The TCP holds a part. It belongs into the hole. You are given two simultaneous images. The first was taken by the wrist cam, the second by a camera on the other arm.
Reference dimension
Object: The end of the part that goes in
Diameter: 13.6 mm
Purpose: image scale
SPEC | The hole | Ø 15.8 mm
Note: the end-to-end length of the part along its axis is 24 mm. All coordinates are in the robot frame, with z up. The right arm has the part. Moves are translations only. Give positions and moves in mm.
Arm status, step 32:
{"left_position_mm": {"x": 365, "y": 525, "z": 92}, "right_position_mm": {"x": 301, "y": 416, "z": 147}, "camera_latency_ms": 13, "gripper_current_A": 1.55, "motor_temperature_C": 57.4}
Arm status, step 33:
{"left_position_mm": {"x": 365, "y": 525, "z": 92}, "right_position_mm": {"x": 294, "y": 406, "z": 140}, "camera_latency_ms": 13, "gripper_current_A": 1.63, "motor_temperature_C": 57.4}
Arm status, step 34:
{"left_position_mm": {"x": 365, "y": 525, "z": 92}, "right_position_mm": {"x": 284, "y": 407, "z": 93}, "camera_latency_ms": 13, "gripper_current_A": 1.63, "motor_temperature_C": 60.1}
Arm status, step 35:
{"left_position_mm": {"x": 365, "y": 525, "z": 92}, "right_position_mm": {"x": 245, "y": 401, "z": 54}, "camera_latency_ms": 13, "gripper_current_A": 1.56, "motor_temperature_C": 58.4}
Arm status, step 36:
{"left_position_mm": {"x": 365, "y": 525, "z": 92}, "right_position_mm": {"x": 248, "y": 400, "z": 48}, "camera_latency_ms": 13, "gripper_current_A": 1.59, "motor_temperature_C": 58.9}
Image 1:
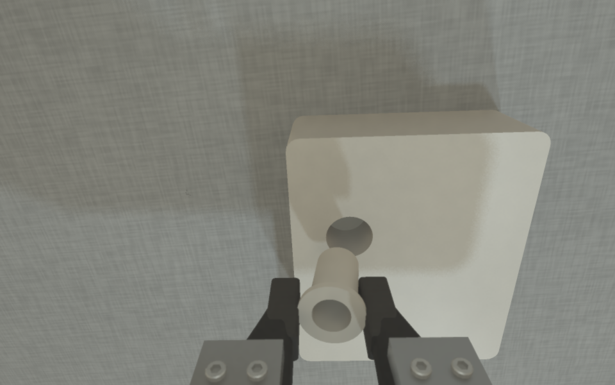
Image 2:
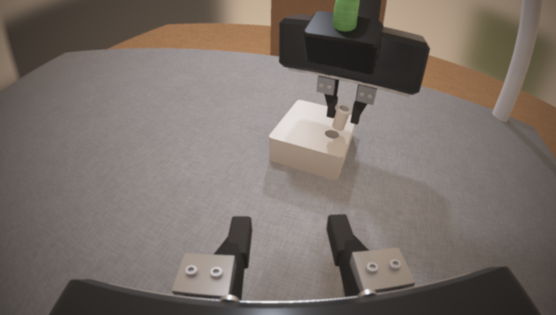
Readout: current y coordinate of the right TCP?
400 mm
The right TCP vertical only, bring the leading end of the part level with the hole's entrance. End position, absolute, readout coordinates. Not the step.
{"x": 248, "y": 400, "z": 41}
